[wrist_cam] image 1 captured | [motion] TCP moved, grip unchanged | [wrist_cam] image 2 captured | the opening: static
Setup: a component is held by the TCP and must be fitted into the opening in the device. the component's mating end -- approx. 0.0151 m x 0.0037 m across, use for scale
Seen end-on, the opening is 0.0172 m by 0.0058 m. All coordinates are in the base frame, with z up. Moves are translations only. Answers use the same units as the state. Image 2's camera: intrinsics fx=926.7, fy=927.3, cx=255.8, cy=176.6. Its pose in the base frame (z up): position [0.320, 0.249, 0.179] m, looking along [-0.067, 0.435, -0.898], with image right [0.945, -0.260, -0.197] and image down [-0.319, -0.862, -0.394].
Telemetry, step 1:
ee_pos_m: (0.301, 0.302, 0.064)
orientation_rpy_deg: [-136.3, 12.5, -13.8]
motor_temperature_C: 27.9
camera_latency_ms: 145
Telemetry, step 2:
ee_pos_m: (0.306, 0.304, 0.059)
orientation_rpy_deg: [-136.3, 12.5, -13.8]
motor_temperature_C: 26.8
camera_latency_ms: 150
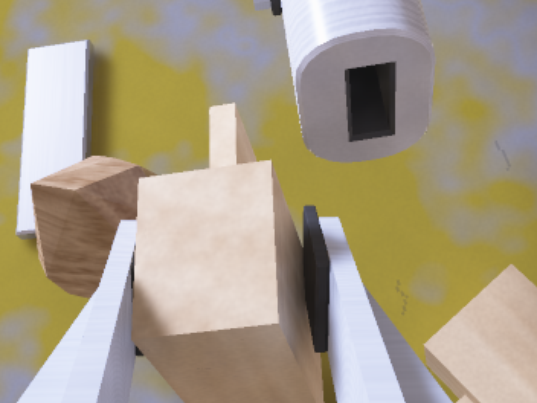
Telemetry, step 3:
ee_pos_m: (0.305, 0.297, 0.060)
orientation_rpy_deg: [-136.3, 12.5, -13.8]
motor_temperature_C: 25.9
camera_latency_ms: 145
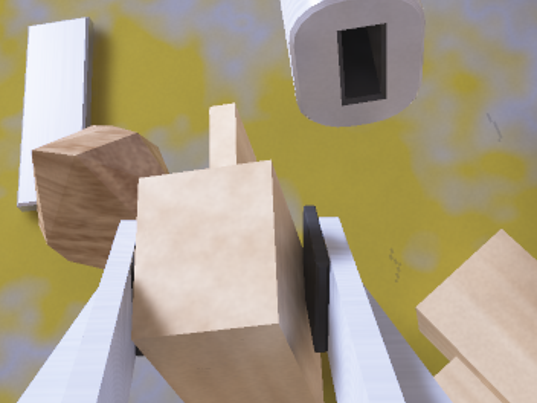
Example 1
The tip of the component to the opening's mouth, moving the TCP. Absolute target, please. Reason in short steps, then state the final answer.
Now at (0.305, 0.297, 0.060)
Move by (0.021, 0.006, -0.004)
x: 0.305 + 0.021 = 0.326
y: 0.297 + 0.006 = 0.303
z: 0.060 - 0.004 = 0.056
=> (0.326, 0.303, 0.056)
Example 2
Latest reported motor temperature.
25.9 C
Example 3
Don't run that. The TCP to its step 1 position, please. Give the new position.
(0.301, 0.302, 0.064)
